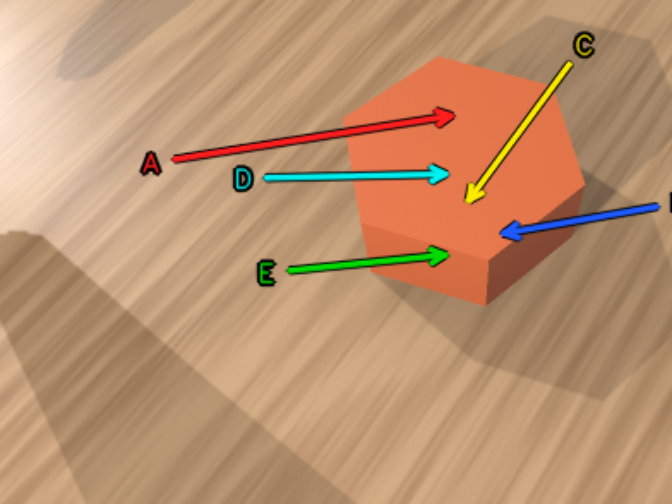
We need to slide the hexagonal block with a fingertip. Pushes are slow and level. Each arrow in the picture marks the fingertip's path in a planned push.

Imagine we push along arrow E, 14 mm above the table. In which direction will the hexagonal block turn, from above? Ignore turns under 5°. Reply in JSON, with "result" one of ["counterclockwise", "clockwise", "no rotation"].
{"result": "counterclockwise"}
